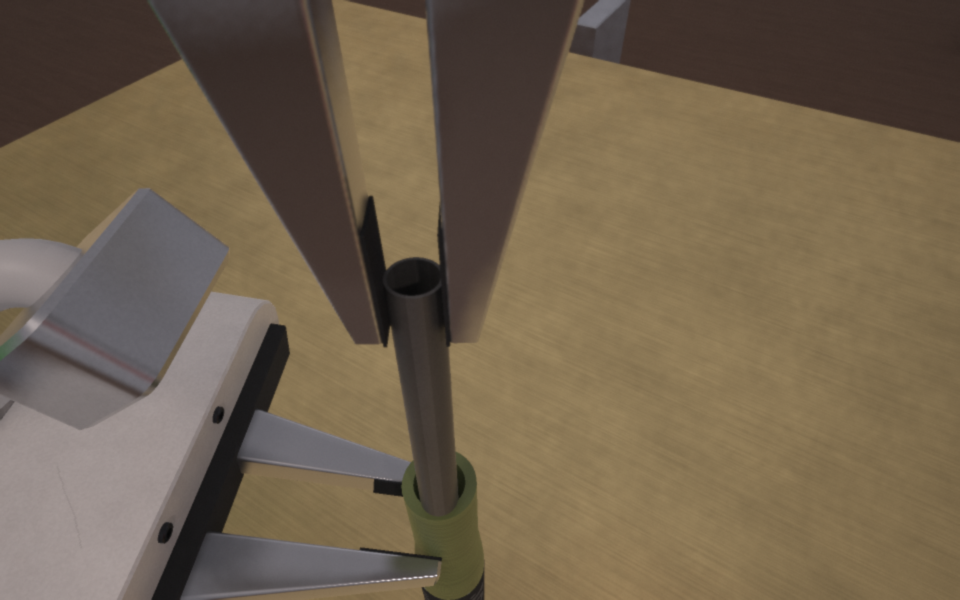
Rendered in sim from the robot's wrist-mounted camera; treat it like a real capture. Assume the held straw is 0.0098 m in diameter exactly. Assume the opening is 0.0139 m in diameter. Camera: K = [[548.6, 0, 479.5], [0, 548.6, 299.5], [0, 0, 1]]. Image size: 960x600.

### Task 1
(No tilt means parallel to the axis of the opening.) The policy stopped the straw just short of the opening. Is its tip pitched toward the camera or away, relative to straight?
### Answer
Its tip is pitched toward the camera.
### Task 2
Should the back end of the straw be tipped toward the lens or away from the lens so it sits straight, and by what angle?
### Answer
Toward the lens, 2°
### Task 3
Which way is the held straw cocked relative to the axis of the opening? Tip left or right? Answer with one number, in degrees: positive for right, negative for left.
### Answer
-1
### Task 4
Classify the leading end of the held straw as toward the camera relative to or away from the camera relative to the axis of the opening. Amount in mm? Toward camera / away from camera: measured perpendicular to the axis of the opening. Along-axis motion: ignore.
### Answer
toward, 4.6 mm
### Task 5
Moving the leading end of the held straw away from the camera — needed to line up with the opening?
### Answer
yes
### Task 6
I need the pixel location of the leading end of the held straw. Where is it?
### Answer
(439,497)
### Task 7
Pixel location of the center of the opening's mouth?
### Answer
(439,482)
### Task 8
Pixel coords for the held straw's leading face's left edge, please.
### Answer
(420,501)
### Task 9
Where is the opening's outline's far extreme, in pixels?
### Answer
(435,459)
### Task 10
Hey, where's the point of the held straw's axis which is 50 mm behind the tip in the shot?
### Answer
(425,379)
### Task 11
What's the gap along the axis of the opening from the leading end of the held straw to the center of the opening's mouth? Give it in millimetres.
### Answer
1.3 mm
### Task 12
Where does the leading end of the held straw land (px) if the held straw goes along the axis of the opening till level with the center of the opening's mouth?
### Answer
(439,499)
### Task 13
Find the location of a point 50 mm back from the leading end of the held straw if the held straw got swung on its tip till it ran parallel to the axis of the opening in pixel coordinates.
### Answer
(423,387)
